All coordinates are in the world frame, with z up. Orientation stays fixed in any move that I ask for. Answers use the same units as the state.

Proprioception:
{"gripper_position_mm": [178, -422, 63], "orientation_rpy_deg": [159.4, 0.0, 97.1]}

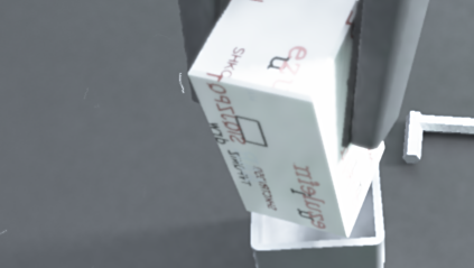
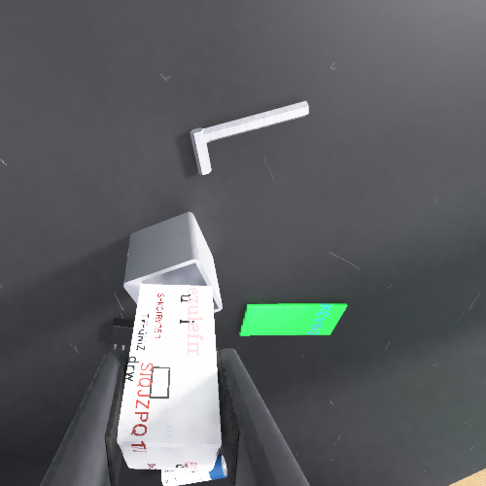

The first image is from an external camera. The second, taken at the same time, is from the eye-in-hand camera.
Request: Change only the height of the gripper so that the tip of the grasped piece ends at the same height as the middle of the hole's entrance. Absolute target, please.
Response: [178, -422, 59]
